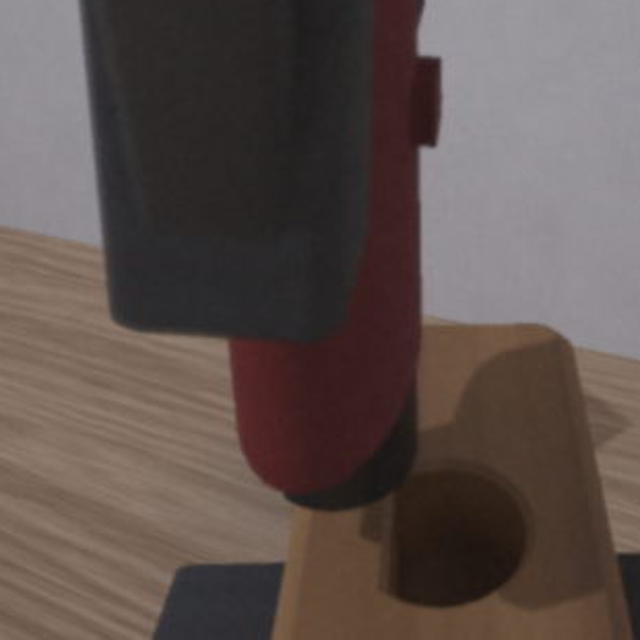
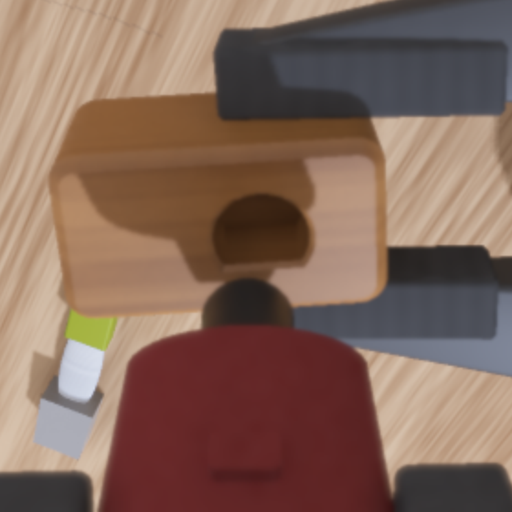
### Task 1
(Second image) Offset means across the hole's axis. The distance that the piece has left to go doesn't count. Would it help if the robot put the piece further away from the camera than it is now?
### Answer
No
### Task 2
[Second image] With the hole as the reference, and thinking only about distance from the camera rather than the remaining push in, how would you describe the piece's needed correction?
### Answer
Closer to the camera
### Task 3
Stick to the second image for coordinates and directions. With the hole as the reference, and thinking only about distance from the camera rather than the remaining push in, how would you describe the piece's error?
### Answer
Further from the camera than the target
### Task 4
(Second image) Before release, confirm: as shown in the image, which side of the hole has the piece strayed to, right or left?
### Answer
Left
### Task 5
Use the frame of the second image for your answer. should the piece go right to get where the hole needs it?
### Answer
yes
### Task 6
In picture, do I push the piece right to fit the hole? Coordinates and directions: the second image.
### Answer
Yes
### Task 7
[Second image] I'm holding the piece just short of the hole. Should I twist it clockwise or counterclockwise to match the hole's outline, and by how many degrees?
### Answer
Counterclockwise, 3 degrees.
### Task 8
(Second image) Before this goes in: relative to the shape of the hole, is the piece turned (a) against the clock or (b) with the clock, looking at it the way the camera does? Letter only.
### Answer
b
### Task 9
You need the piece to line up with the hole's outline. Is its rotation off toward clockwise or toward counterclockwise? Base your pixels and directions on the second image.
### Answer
It's off toward clockwise.
